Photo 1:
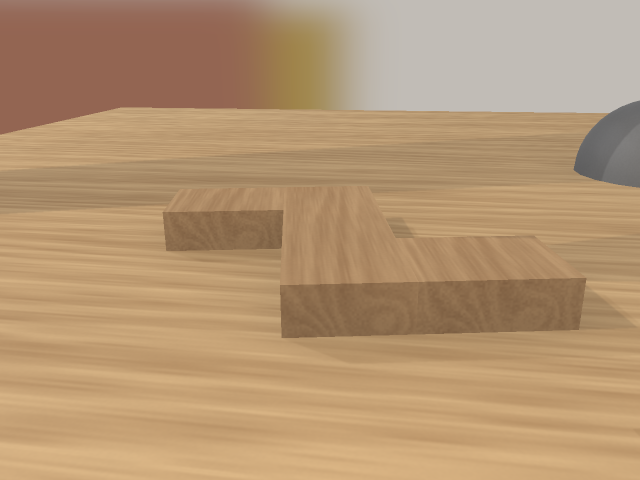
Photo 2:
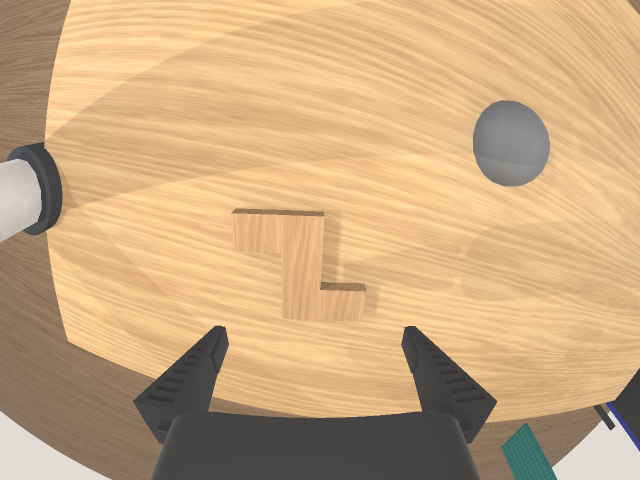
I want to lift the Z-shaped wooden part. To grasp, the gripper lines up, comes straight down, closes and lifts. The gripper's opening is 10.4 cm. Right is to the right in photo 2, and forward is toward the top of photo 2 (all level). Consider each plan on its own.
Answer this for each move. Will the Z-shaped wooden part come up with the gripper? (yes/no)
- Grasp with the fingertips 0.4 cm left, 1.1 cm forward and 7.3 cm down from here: yes
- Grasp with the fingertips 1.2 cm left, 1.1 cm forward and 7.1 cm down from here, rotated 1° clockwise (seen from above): yes
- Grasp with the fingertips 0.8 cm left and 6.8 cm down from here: yes
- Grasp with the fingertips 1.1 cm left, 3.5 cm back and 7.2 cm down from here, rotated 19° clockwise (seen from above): no
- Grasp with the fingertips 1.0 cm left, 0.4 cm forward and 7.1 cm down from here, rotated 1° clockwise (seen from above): yes
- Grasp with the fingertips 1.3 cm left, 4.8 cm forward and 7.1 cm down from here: yes
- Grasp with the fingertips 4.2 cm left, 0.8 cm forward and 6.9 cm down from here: yes
